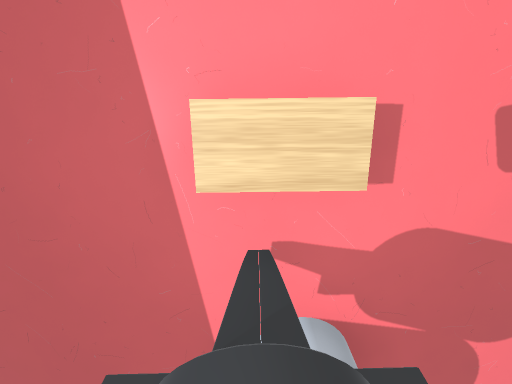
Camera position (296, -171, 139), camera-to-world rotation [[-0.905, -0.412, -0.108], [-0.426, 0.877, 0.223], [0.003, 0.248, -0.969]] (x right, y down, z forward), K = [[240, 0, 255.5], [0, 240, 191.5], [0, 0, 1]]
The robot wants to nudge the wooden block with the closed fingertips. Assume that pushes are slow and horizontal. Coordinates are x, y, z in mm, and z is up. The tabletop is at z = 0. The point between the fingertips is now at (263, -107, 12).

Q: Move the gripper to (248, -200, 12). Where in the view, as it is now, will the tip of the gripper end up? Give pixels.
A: (366, 117)

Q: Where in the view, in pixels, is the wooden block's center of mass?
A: (279, 145)

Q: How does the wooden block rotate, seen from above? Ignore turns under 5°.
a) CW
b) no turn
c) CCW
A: c
